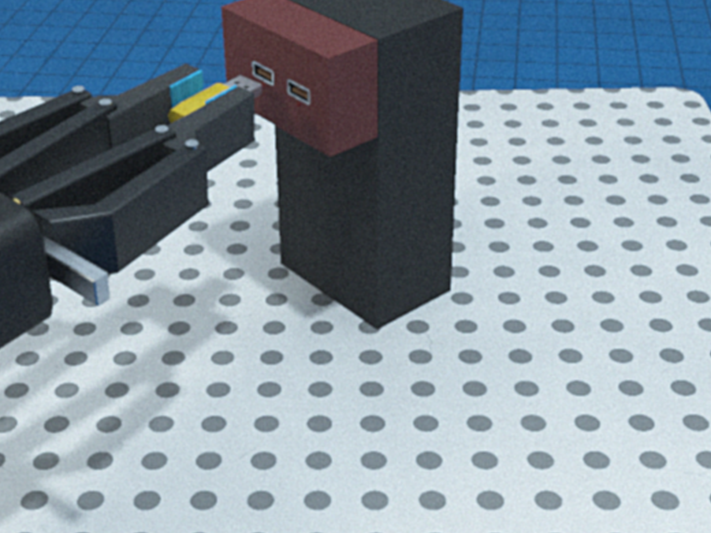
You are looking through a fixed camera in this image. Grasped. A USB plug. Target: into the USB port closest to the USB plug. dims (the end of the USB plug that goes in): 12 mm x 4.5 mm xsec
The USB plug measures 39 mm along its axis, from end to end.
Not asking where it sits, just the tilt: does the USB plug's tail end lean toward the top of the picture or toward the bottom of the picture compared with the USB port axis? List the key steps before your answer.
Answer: Tip at (251, 84)
10 mm back along its center line: (234, 93)
If it were straight, that would be at (231, 91)
The difference has a component of 2.9 px toward the bottom of the picture
At about 2.52 px/mm, that's 2.9 / 2.52 = 1.2 mm
Its tail end leans asin(1.2 / 10) = 7° that way, so its tip points toward the top of the picture
=> down

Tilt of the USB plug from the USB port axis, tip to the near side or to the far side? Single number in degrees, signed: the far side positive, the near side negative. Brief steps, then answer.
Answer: If it were straight, the USB plug would be seen about 59° from end-on
It's seen about 50° from end-on
Its tail end leans 59 - 50 = 9° to the near side, so its tip points to the far side
=> 9

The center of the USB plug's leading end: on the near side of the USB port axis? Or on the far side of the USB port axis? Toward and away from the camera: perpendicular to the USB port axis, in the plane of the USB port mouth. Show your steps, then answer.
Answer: Tip at (251, 84), USB port at (263, 73)
Gap along the axis ≈ 9.6 mm
Pushed straight in, it lands at (270, 77)
Its miss has a component of 5.1 px to the near side
Scale that way ≈ 1.3 px/mm
Offset = 5.1 / 1.3 = 3.9 mm
=> near side

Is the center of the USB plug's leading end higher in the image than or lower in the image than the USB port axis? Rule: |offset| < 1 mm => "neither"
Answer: lower

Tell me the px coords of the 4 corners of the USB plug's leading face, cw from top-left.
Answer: (240, 75), (262, 84), (262, 94), (240, 84)

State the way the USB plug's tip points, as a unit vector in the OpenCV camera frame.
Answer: [0.65, -0.45, 0.62]

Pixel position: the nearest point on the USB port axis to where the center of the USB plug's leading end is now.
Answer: (244, 80)
